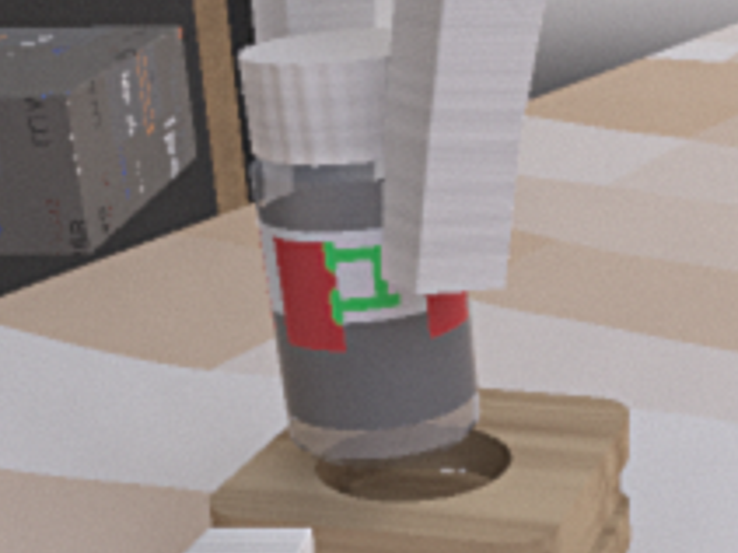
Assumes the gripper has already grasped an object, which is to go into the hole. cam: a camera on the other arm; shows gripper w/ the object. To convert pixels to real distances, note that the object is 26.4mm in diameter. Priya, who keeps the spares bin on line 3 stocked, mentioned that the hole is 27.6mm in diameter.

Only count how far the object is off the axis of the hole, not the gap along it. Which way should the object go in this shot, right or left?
It should go right.

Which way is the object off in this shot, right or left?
It's off to the left.

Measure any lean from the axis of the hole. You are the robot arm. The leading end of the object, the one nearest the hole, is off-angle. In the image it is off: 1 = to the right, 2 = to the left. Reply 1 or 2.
1

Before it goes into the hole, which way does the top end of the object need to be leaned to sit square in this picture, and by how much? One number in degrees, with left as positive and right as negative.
-2.4°
